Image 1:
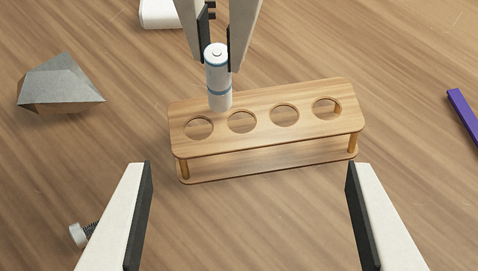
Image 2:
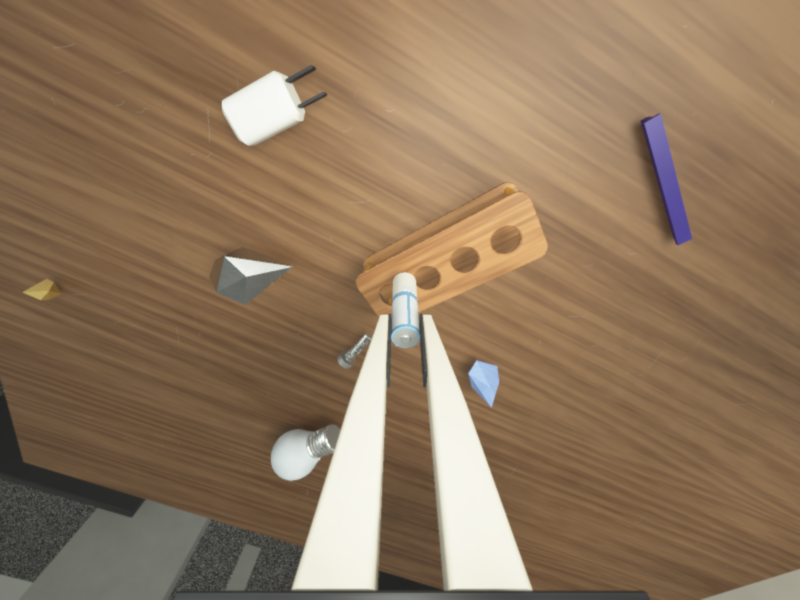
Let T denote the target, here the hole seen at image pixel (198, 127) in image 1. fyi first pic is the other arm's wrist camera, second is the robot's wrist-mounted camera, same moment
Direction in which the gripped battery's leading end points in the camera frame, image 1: [0.00, 0.47, 0.88]
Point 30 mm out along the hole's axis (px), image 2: (387, 320)
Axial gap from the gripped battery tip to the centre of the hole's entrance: 9.5 mm

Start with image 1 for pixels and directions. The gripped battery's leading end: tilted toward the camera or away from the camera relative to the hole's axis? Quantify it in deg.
Away, 8°
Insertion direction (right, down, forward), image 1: [0.03, 0.58, 0.81]

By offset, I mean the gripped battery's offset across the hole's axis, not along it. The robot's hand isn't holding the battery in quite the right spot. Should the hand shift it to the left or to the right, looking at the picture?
It should shift it to the left.

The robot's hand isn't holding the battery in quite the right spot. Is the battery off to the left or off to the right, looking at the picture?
It's off to the right.
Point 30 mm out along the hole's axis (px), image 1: (193, 96)
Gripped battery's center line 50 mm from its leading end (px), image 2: (405, 338)
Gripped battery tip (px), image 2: (404, 282)
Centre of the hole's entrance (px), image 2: (392, 296)
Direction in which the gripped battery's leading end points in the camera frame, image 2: [0.00, -0.59, 0.80]

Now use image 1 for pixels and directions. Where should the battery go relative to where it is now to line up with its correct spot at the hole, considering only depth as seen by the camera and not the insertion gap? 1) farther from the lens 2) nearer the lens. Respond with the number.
2

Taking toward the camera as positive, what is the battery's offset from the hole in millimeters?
-9.5 mm
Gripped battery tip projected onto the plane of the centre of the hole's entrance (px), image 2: (405, 275)
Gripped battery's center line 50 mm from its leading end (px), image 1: (217, 53)
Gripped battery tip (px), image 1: (220, 102)
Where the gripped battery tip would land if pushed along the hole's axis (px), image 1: (221, 112)

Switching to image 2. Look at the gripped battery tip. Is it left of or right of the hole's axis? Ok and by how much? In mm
Right, 6.3 mm

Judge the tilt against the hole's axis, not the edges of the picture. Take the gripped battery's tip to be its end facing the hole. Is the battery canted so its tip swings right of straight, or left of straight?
Left

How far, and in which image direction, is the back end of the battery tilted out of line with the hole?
5° to the right
